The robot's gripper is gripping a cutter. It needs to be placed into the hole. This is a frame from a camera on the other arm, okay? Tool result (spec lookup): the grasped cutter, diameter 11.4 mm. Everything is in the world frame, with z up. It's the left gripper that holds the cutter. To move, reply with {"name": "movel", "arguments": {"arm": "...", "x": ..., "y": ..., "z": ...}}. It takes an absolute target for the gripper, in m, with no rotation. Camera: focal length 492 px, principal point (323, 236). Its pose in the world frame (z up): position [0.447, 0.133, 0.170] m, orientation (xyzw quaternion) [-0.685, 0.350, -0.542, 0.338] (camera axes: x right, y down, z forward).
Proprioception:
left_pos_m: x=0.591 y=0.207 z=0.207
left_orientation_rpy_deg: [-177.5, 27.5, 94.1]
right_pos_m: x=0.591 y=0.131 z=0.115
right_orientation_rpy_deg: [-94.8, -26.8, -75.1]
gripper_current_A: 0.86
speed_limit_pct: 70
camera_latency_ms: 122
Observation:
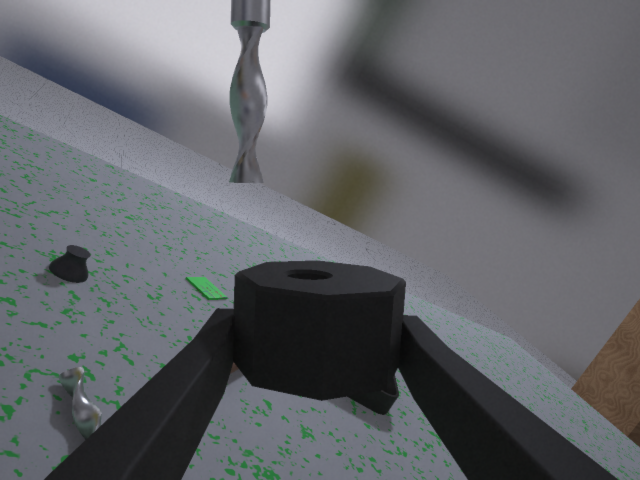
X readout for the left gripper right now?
0.591
